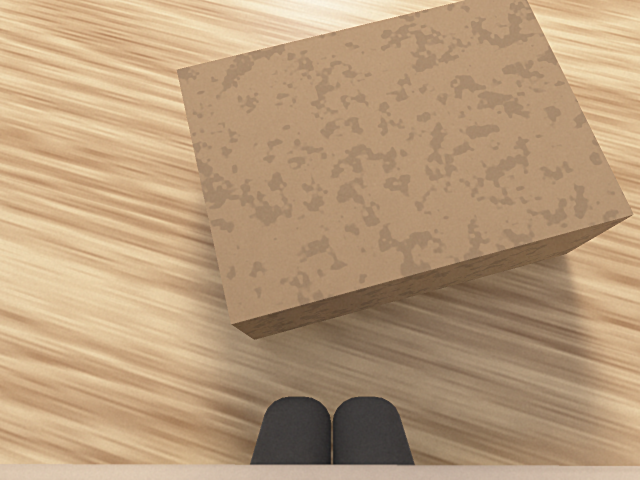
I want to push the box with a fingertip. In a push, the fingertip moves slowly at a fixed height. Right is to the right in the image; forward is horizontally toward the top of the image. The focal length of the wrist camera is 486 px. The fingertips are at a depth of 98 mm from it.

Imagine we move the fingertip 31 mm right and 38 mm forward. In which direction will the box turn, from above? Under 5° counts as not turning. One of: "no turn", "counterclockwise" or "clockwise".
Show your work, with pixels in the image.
The push goes from (331, 422) to (467, 239).
In the image, it goes mostly up.
The center of mass is at (384, 167).
The push's line passes right of the center of mass.
Pushing up, right of the center of mass, turns it counterclockwise.
Answer: counterclockwise
